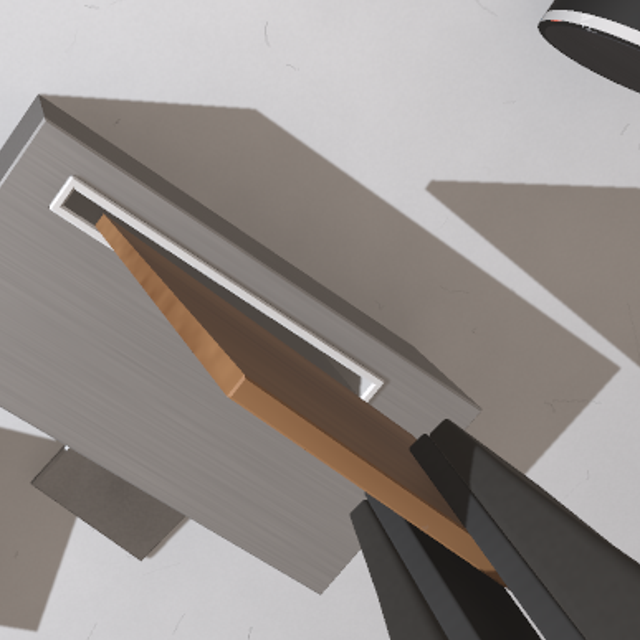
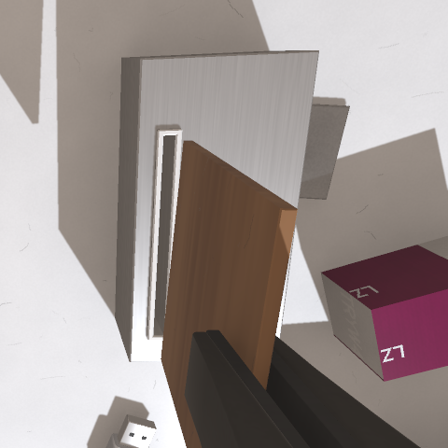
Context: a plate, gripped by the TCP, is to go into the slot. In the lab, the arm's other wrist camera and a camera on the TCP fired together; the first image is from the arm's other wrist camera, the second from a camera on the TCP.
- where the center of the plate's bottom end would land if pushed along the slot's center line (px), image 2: [161, 236]
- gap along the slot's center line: 15 mm
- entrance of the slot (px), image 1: [223, 298]
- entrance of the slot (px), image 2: [164, 242]
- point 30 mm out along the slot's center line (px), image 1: [275, 375]
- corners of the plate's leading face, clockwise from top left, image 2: [183, 142], [192, 142], [168, 357], [160, 357]
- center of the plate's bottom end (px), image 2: [175, 256]
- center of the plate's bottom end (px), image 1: [260, 334]
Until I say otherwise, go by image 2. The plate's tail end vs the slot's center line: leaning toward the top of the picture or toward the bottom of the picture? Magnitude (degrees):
1.1° up
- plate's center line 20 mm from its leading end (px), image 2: [191, 288]
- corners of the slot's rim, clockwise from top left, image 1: [74, 189], [372, 384], [361, 399], [63, 206]
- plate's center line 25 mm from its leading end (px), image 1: [328, 400]
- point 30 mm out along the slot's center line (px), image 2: [196, 286]
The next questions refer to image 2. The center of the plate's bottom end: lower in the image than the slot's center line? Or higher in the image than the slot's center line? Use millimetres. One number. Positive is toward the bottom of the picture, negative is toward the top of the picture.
-2
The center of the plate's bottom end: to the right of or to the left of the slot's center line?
left
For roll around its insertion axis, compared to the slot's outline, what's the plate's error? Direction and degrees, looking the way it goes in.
Clockwise 2.6°
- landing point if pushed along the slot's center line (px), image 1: [235, 299]
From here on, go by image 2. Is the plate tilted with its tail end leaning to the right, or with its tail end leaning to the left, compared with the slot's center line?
left
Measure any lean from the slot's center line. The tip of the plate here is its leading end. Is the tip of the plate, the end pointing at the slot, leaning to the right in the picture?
Yes
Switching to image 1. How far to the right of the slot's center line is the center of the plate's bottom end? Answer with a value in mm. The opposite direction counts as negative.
+2
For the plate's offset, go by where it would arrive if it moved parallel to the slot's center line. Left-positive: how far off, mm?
-2 mm
